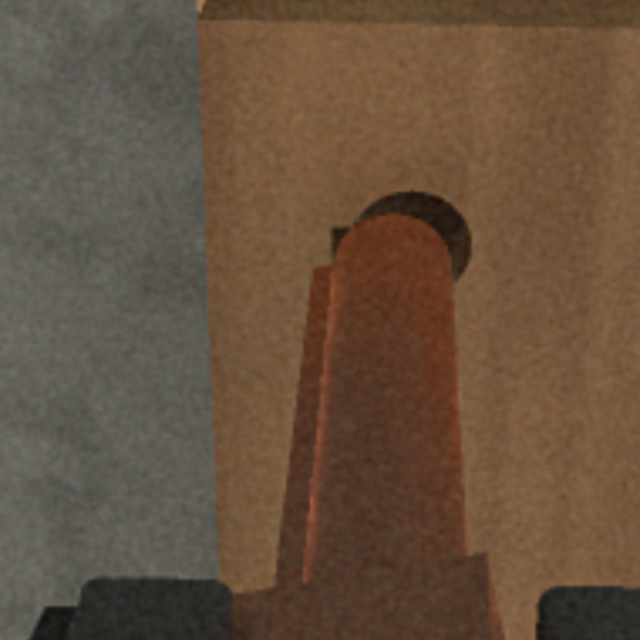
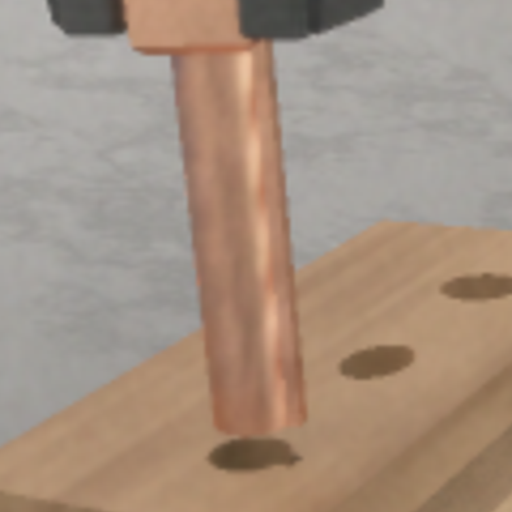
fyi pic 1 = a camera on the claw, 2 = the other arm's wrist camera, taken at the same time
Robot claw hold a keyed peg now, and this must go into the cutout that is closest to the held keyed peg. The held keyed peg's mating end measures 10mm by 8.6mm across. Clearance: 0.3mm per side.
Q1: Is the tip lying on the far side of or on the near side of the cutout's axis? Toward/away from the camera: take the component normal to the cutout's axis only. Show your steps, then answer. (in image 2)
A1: Image 2: tip at (253, 420), cutout at (249, 453)
Image 1: tip at (392, 267), cutout at (410, 246)
Let g be the gap along the axis, d the offset away from image 2's camera, and s the offset to the right in image 2
s ≈ 0.8 mm
In image 2 it looks 3.5 mm out along the axis: 0.92 g + 0.4 d = 3.5
In image 1 it looks -1.3 mm across the axis (right is positive): 0.55 d - 0.84 s = -1.3
Solving: g = 4.3 mm, d = -1.1 mm
Answer: near side
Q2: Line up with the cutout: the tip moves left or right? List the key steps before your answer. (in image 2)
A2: Tip at (253, 420), cutout at (249, 453)
Gap along the axis ≈ 4.4 mm
Pushed straight in, it lands at (257, 457)
Its miss has a component of 7.4 px right
Scale that way ≈ 9.22 px/mm
Offset = 7.4 / 9.22 = 0.8 mm
Answer: left
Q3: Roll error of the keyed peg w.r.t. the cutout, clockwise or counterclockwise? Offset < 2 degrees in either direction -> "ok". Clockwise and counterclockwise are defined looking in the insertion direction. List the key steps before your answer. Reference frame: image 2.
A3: Across its tip, its midline runs from (210, 418) to (298, 422)
Matched to the cutout, that would run from (215, 414) to (293, 426)
So it's rolled about 13° counterclockwise
Answer: counterclockwise
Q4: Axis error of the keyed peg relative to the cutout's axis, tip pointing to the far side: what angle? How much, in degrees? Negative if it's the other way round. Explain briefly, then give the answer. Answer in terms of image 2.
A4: If it were straight, the keyed peg would be seen about 68° from end-on
It's seen about 68° from end-on
Its back end leans 68 - 68 = 0°
Answer: 0
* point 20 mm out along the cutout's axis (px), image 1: (411, 392)
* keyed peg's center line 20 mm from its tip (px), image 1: (389, 424)
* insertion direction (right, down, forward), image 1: [0.00, -0.42, 0.91]
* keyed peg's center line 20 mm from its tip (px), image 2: (234, 239)
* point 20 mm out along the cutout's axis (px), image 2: (230, 277)
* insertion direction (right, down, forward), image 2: [0.09, 0.90, 0.43]
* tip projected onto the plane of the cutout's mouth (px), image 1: (393, 239)
